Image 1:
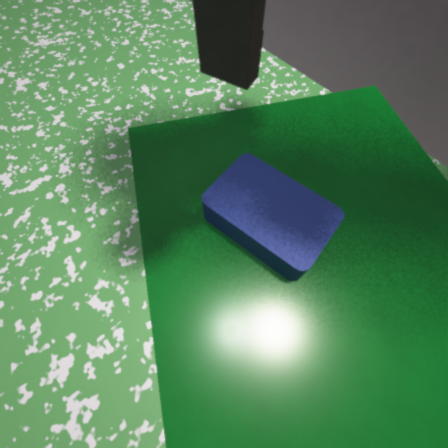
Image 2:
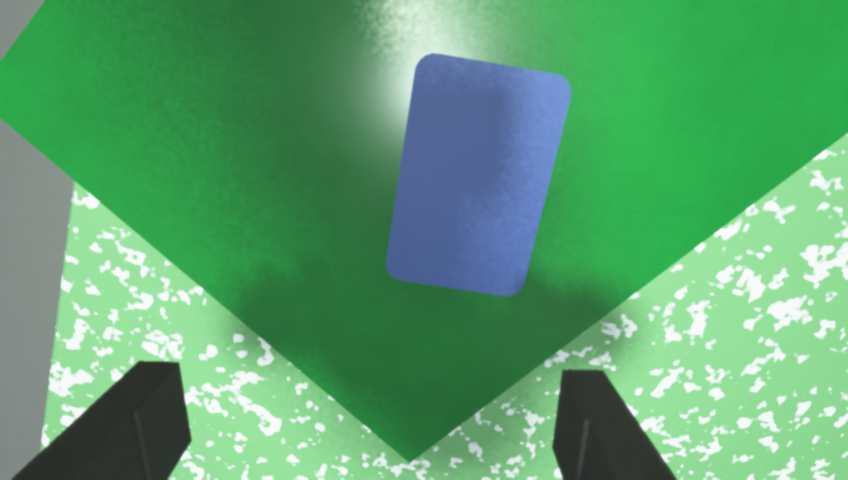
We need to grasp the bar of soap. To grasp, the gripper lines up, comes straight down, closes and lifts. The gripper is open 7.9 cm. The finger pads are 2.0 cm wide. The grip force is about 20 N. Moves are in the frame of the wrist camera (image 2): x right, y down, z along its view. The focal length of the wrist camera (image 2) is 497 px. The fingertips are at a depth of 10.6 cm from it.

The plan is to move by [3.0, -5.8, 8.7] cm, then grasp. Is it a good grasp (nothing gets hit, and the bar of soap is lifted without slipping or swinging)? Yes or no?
Yes
